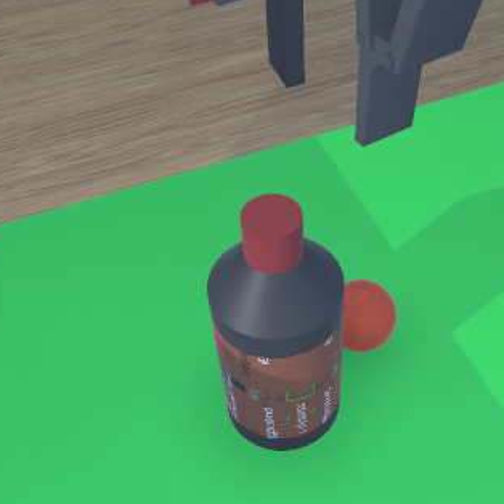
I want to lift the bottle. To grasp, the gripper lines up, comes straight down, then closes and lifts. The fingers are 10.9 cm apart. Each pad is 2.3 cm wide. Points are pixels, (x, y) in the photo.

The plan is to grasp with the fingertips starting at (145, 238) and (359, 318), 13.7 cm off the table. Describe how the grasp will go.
It slips out as the fingers close.
